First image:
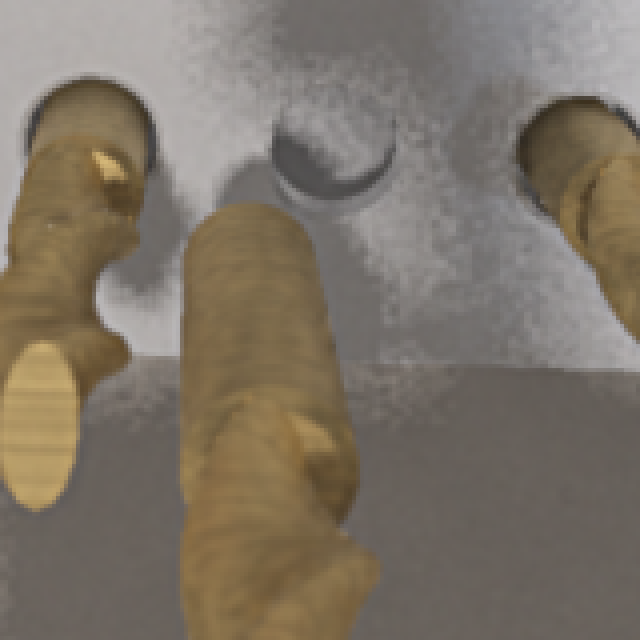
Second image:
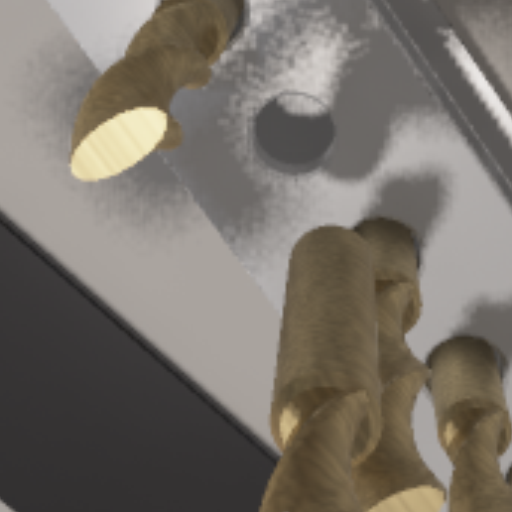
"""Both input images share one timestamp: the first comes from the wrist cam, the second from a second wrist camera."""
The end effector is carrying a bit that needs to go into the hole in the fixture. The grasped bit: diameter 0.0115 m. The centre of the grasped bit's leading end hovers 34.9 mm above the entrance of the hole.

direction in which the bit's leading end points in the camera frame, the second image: [0.06, -0.25, 0.97]
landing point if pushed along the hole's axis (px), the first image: (238, 160)
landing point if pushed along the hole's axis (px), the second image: (334, 182)
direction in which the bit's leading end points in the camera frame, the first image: [-0.01, -0.13, 0.99]
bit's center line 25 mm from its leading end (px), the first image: (259, 366)
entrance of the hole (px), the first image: (337, 153)
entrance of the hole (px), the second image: (293, 136)
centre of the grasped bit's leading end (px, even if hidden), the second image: (331, 262)
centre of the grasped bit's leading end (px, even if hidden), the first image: (248, 263)

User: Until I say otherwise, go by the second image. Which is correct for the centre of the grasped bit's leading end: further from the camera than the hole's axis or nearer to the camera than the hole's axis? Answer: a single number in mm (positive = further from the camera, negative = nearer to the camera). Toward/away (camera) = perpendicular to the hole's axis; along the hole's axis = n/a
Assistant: +7.1

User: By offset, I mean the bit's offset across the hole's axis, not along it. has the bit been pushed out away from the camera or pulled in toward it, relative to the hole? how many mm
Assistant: pushed out away from the camera, 7.1 mm
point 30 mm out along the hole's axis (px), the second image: (284, 196)
